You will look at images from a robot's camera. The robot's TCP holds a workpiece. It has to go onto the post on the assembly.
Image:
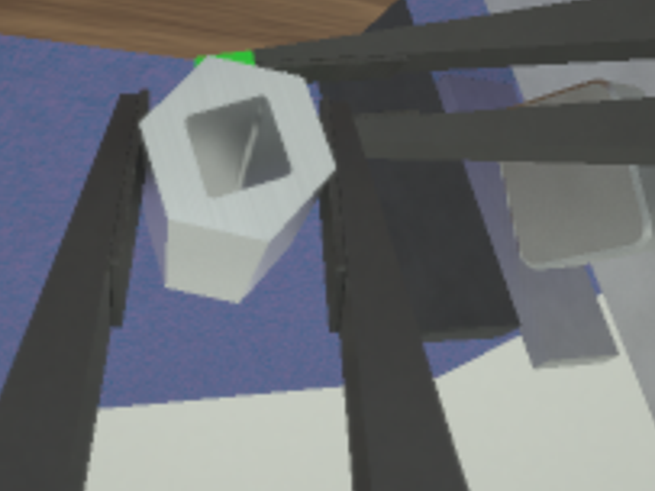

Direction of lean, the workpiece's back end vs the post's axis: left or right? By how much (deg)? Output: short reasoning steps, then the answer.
Leading end at (216, 232)
30 mm back along its center line: (229, 181)
If it were straight, that would be at (215, 182)
The difference has a component of 13.7 px right
At about 8.0 px/mm, that's 13.7 / 8.0 = 1.7 mm
Its back end leans asin(1.7 / 30) = 3° that way, so its leading end points left
So: Right, 3 degrees
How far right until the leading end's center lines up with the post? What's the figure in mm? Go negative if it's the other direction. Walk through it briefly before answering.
Leading end at (216, 232), post at (227, 80)
Gap along the axis ≈ 0.7 mm
Pushed straight on, it lands at (216, 233)
Its miss has a component of 10.4 px left
Scale that way ≈ 6.34 px/mm
Offset = 10.4 / 6.34 = 1.6 mm
So: 1.6
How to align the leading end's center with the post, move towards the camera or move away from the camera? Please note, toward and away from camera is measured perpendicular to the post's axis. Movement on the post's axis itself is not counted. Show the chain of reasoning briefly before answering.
Leading end at (216, 232), post at (227, 80)
Gap along the axis ≈ 0.7 mm
Pushed straight on, it lands at (216, 233)
Its miss has a component of 152.6 px towards the camera
Scale that way ≈ 6.12 px/mm
Offset = 152.6 / 6.12 = 24.9 mm
So: Away
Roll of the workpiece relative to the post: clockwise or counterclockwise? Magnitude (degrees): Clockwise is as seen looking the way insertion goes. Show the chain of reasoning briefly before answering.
Across its leading end, its midline runs from (154, 251) to (276, 213)
Matched to the post, that would run from (152, 240) to (279, 223)
So it's rolled about 10° counterclockwise
So: Counterclockwise, 10 degrees
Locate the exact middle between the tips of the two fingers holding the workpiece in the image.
(234, 121)
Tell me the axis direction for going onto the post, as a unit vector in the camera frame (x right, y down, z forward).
[-0.06, 0.37, 0.93]
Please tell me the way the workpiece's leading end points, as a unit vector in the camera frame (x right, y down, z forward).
[-0.12, 0.38, 0.92]
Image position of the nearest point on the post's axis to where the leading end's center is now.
(227, 79)
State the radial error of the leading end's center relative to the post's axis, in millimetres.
25.0 mm
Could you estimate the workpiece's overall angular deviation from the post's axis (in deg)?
3 degrees
